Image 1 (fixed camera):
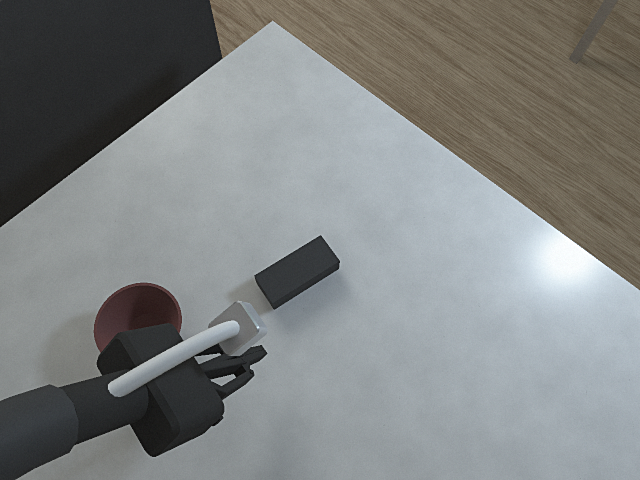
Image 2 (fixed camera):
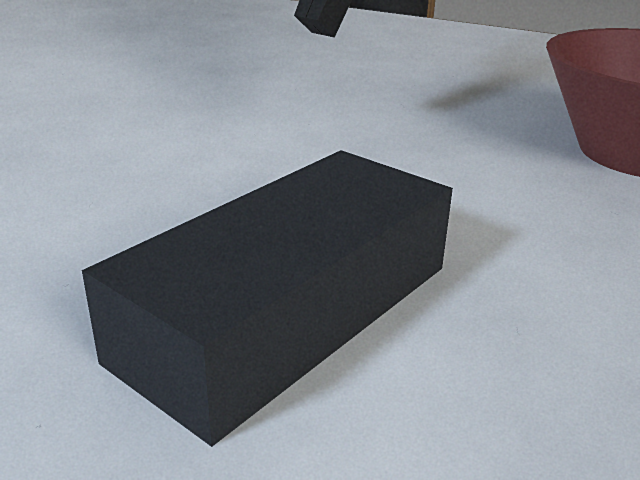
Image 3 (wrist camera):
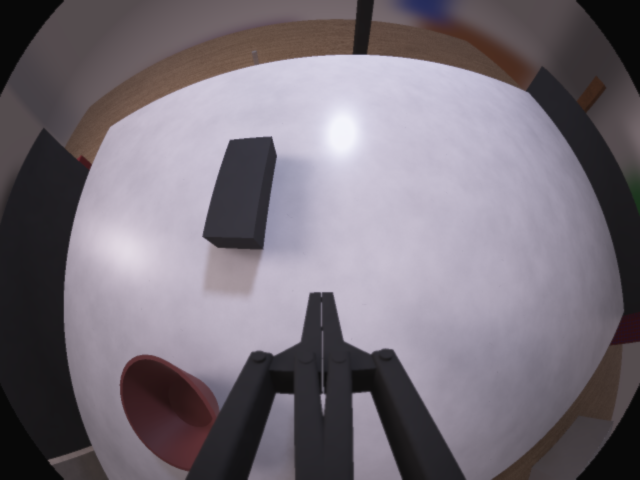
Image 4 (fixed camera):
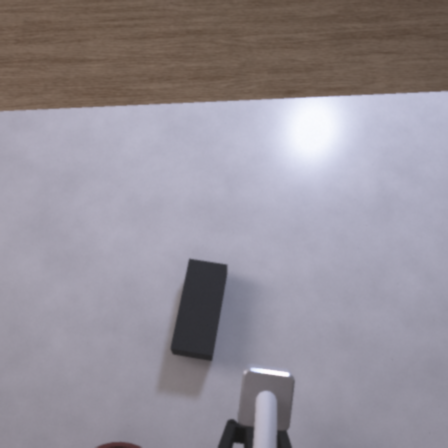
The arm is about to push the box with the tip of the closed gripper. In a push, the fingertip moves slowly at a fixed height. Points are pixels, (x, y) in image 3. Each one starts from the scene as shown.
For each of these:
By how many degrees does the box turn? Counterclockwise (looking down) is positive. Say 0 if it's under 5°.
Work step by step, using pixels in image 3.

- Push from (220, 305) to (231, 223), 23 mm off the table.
Center of mass: (243, 189)
The line of the push goes through the center of mass.
That leaves almost no lever to turn it.
Answer: 0

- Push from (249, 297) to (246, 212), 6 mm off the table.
Center of mass: (243, 189)
The line of the push goes through the center of mass.
That leaves almost no lever to turn it.
Answer: 0

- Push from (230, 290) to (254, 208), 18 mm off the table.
Center of mass: (243, 189)
Looking along the push, its line passes 18 mm right of the center of mass.
Pushing on the right turns it counterclockwise.
Answer: 12

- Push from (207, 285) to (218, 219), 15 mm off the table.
Center of mass: (243, 189)
Looking along the push, its line passes 17 mm left of the center of mass.
Pushing on the left turns it clockwise.
Answer: -7

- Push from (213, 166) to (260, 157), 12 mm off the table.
Center of mass: (243, 189)
Looking along the push, its line passes 35 mm left of the center of mass.
Pushing on the left turns it clockwise.
Answer: -41

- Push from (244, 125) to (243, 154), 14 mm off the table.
Center of mass: (243, 189)
Looking along the push, its line passes 1 mm right of the center of mass.
That leaves almost no lever to turn it.
Answer: 0

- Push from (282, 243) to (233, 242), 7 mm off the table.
Center of mass: (243, 189)
Looking along the push, its line passes 45 mm left of the center of mass.
Pushing on the left turns it clockwise.
Answer: -26
